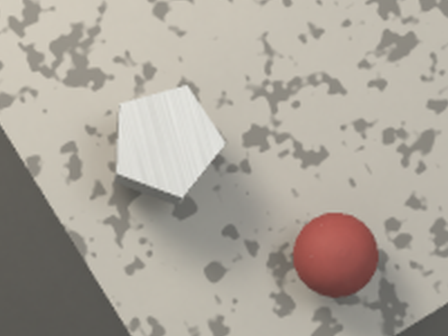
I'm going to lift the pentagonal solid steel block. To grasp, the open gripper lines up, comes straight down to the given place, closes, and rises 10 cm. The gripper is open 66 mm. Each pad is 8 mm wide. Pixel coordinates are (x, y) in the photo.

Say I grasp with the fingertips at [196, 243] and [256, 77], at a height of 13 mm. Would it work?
No
